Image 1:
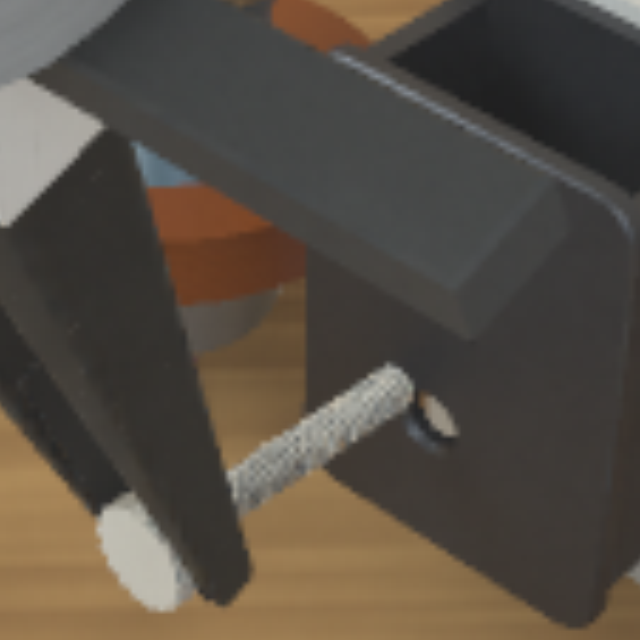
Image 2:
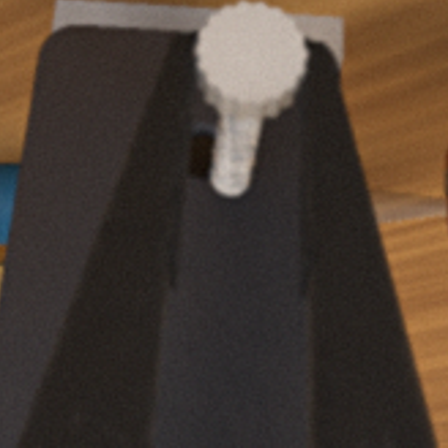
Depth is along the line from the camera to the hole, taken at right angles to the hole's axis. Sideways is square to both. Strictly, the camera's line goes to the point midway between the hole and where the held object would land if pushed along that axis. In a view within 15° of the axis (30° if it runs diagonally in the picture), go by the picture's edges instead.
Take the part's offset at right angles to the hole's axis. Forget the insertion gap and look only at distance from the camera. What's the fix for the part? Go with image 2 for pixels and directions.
Move it away from the camera.
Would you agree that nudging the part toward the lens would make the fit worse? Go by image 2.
Yes
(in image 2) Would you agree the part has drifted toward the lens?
Yes
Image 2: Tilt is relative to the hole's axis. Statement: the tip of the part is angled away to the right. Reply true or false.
false
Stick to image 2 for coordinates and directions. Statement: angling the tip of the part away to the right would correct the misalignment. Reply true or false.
true
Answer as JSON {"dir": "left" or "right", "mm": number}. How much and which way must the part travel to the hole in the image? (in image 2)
{"dir": "left", "mm": 3.7}
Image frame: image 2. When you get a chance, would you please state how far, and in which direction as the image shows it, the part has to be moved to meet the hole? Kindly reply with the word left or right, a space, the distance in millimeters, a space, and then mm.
left 3.7 mm
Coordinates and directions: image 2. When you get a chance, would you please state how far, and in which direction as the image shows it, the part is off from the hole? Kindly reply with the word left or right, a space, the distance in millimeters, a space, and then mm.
right 3.7 mm
